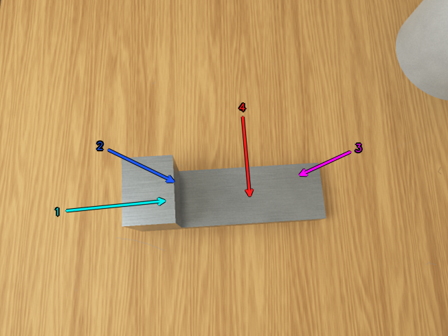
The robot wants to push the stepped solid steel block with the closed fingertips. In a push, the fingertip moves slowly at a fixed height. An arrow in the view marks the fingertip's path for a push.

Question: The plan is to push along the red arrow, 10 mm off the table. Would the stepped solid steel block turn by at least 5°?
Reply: Yes
